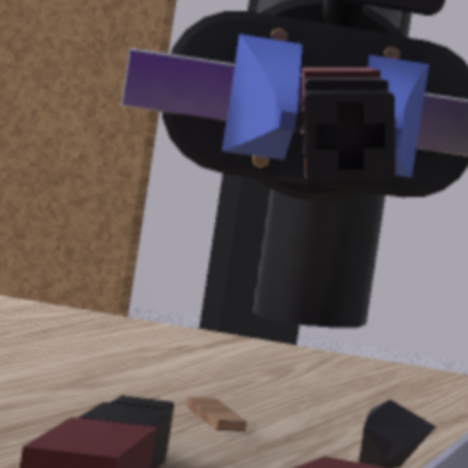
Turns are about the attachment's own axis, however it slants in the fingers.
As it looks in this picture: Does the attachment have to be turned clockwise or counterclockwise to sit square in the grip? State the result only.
Clockwise
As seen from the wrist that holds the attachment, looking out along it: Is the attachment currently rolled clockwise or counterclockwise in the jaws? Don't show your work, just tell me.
Clockwise
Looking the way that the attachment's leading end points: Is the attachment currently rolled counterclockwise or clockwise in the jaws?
Clockwise
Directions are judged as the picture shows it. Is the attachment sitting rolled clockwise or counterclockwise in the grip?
Counterclockwise
